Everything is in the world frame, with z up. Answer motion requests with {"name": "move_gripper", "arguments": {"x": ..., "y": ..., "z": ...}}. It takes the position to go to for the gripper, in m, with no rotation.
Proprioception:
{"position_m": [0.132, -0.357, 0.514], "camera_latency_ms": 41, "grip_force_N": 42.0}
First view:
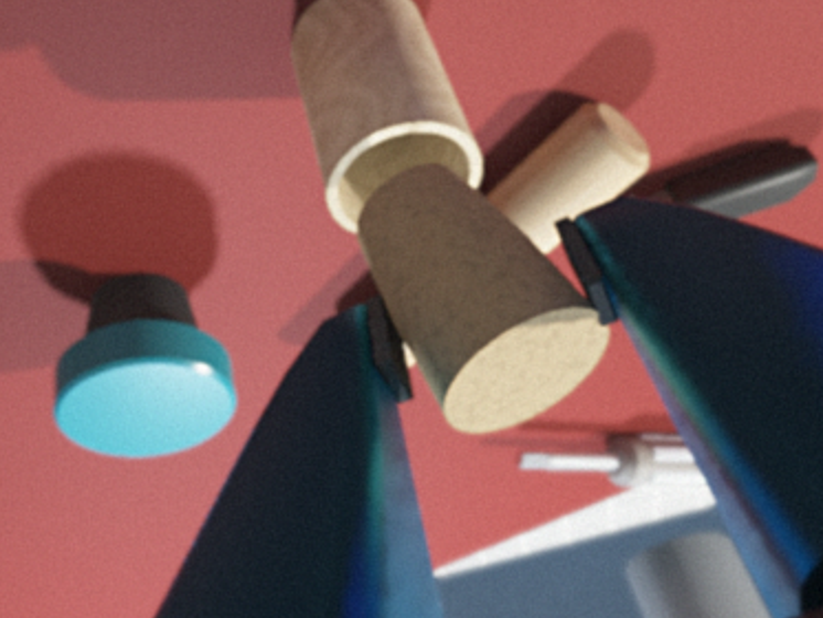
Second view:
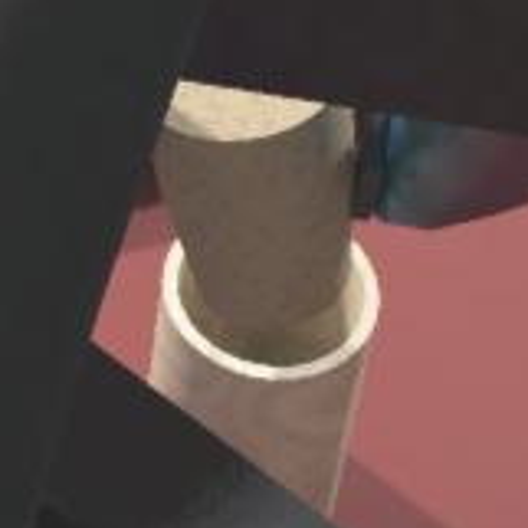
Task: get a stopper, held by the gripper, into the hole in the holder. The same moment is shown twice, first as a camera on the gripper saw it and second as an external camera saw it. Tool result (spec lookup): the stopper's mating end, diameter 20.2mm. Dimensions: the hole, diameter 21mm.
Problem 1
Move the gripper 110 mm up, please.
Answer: {"name": "move_gripper", "arguments": {"x": 0.132, "y": -0.357, "z": 0.624}}
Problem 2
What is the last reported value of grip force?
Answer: 42.0 N
